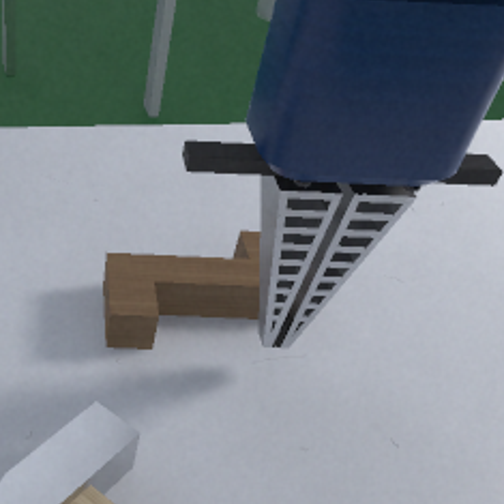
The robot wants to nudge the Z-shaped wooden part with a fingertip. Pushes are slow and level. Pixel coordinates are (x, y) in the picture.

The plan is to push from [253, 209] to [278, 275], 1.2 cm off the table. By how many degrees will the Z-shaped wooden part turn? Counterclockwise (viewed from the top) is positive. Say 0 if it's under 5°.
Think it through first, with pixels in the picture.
In the picture, it goes mostly down.
The center of mass is at [199, 286]. Projected to the push's height, it's at [200, 282].
The push's line passes right of the center of mass.
Pushing down, right of the center of mass, turns it clockwise.
Answer: -22
